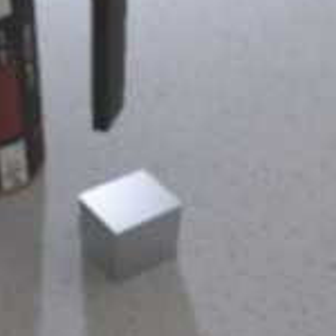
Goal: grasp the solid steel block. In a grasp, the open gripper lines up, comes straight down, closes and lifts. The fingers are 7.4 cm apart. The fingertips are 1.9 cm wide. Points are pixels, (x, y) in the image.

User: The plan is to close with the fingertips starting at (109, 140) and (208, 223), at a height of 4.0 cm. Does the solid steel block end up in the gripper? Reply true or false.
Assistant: false
